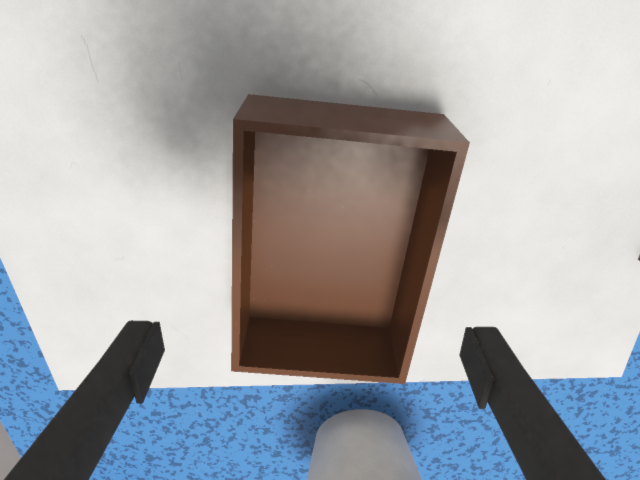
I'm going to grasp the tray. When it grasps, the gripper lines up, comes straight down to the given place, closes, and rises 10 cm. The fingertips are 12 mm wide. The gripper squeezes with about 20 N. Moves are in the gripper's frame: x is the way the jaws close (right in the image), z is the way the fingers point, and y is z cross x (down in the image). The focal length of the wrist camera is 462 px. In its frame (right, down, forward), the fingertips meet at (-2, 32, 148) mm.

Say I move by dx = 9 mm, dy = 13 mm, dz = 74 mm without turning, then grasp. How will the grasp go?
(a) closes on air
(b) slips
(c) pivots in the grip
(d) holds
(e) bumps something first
d

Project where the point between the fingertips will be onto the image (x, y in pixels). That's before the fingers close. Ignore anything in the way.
(333, 253)

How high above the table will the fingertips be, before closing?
26 mm

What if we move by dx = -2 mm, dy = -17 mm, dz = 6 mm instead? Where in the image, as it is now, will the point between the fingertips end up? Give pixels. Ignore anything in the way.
(306, 284)

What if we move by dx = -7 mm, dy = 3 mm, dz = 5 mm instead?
(291, 333)
